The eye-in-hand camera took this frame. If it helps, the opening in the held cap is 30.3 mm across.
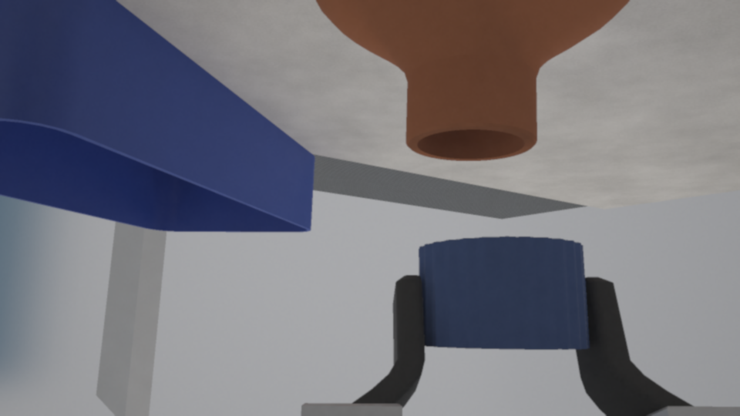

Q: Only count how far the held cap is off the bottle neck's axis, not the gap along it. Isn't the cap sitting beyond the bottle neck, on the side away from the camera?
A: Yes
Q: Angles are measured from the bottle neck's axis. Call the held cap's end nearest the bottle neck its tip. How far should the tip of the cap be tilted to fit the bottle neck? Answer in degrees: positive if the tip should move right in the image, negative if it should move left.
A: +2°
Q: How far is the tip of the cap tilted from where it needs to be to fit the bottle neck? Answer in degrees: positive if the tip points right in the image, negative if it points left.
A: -2°
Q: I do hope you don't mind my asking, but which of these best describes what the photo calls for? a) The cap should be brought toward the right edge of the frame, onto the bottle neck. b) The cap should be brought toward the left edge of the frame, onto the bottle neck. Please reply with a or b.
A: b
